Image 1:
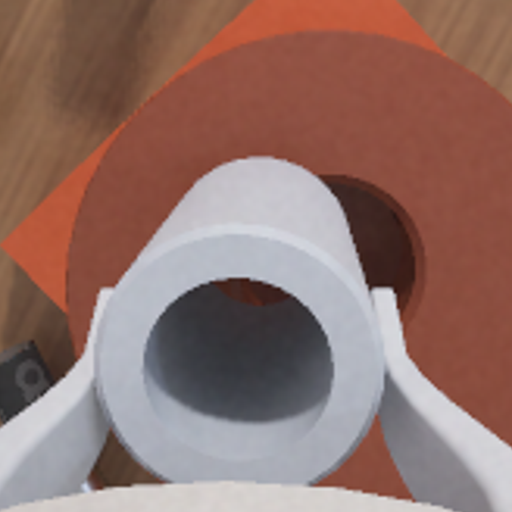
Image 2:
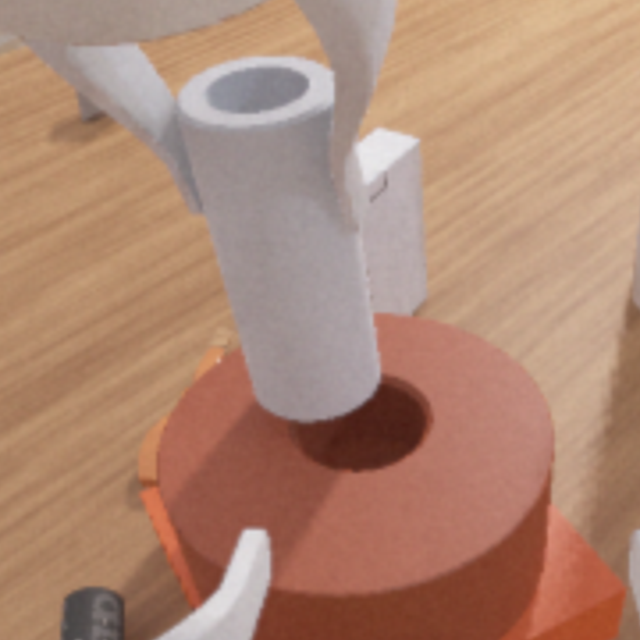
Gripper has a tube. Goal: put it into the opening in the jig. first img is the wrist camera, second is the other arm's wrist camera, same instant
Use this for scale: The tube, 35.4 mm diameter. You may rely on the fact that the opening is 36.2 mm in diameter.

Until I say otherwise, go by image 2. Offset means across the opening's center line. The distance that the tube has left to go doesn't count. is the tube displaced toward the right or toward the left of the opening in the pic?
toward the left

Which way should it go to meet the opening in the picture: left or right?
Right

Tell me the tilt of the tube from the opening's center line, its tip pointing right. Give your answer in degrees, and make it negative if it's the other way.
2

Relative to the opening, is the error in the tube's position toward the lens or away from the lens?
Away from the lens

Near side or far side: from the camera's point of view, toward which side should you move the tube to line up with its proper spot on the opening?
Near side
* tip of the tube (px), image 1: (259, 248)
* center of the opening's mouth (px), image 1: (328, 272)
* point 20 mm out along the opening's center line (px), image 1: (335, 295)
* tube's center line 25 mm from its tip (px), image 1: (254, 274)
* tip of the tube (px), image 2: (317, 377)
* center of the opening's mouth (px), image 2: (361, 419)
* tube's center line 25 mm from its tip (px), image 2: (301, 303)
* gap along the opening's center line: 8 mm
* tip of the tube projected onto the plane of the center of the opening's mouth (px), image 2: (320, 397)
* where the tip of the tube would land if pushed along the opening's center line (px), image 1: (259, 241)
